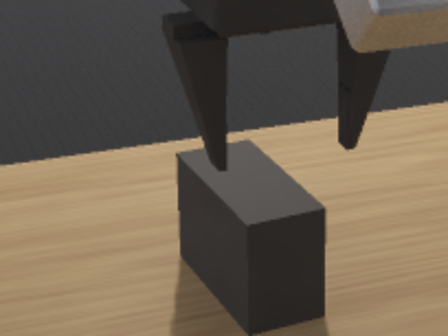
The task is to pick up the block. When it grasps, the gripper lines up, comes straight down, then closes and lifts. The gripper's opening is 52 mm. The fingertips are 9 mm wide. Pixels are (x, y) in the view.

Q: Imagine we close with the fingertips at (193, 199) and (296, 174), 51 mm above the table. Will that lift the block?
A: Yes
